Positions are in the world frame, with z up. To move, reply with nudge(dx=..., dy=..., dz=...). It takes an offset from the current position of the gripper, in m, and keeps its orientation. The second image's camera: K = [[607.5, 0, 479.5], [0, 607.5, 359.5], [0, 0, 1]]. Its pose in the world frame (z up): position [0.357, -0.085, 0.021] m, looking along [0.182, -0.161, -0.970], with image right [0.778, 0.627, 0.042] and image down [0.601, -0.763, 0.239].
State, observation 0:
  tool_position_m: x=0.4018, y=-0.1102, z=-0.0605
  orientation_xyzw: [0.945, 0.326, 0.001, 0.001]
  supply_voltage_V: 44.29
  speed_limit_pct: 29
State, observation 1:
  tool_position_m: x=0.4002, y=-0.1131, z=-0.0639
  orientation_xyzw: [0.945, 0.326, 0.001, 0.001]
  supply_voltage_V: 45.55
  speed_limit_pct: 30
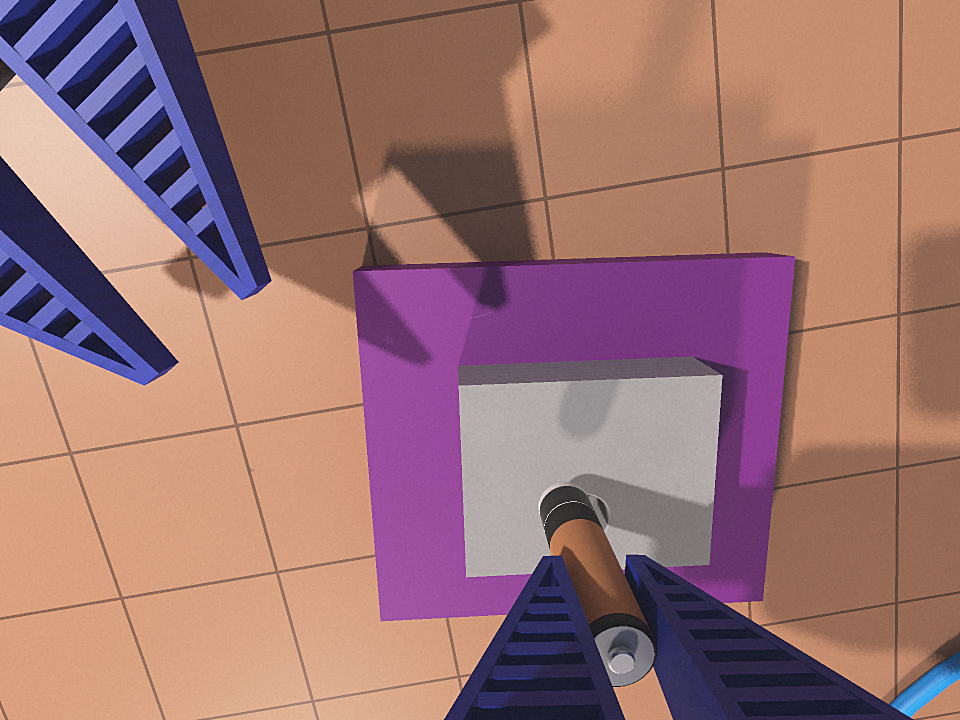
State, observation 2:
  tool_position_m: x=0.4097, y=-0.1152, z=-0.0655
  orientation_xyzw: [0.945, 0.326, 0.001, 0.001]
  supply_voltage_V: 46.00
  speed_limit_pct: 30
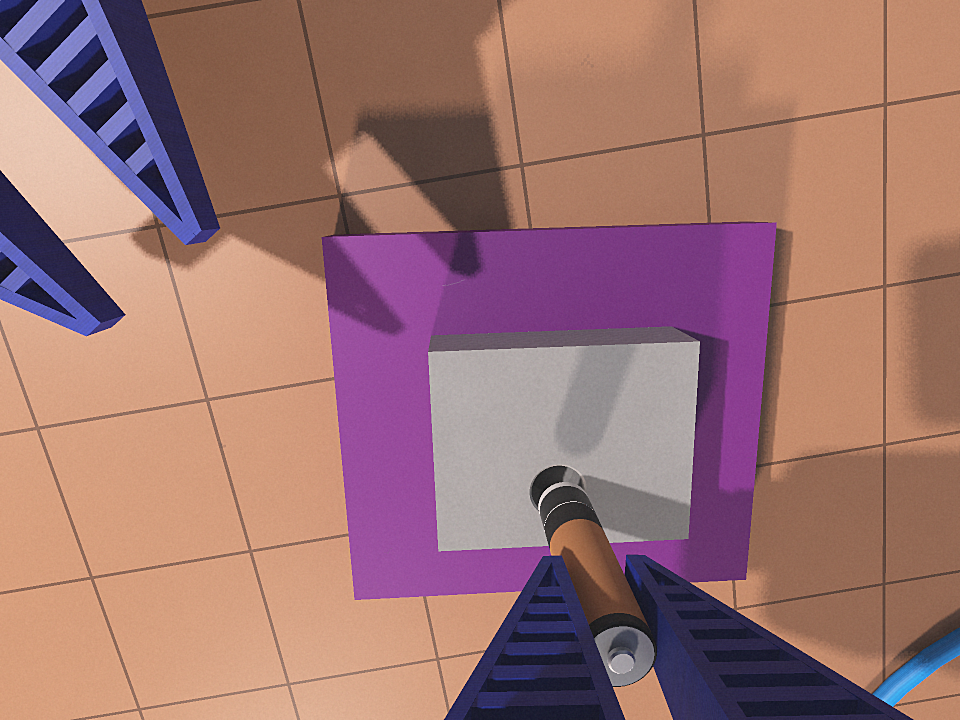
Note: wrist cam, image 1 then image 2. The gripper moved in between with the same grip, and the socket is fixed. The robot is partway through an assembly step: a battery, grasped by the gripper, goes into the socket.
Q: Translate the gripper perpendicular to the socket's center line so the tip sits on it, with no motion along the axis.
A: nudge(dx=0.0001, dy=-0.0002, dz=0.0000)

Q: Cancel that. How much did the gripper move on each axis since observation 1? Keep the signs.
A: x=0.0095, y=-0.0021, z=-0.0016

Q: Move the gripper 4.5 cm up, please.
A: nudge(dx=0.0000, dy=0.0000, dz=0.0450)

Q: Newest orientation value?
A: [0.945, 0.326, 0.001, 0.001]
